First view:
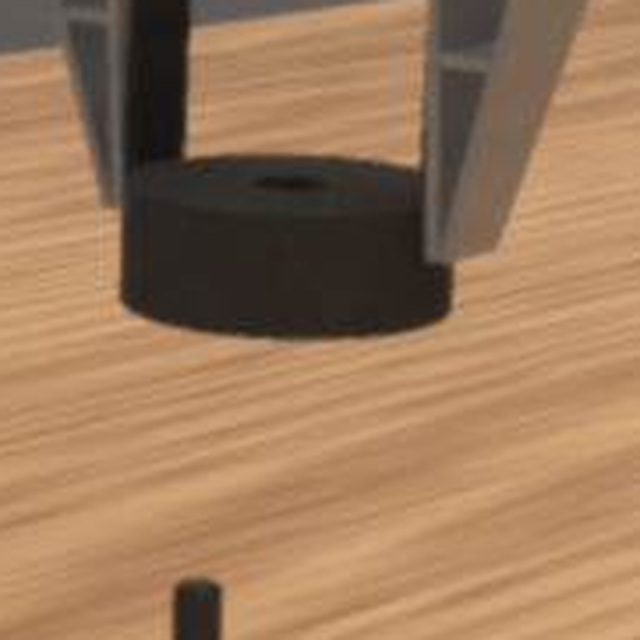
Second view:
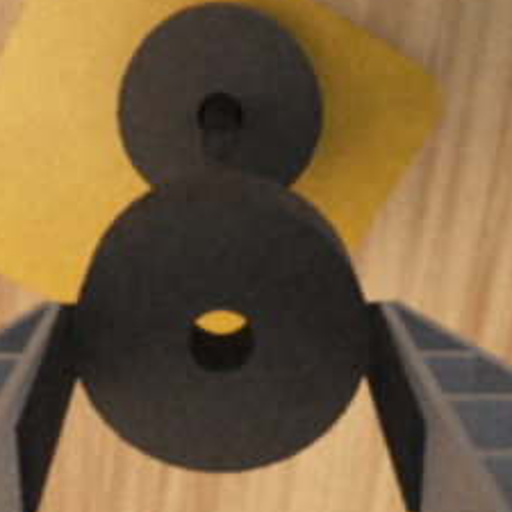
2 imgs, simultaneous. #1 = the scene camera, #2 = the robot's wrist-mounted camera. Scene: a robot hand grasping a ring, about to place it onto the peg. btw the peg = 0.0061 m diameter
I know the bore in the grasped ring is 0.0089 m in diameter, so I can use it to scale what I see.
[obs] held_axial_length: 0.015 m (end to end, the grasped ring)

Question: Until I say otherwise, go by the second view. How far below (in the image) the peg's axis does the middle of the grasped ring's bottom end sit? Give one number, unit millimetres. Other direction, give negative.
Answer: 16.2
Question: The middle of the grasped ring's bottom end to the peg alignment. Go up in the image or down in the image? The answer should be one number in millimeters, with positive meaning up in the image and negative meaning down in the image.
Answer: 16.2
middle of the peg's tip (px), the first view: (198, 582)
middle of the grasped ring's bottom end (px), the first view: (285, 304)
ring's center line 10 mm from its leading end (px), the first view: (288, 221)
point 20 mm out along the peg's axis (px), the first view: (204, 418)
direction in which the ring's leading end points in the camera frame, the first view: [-0.01, 0.95, 0.32]
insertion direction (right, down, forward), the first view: [-0.01, 0.95, 0.32]
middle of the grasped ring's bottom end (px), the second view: (221, 304)
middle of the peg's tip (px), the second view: (220, 148)
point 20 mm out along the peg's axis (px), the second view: (220, 177)
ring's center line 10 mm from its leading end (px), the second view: (221, 330)
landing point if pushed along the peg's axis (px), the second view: (220, 242)
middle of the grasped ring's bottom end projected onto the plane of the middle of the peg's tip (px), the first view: (274, 553)
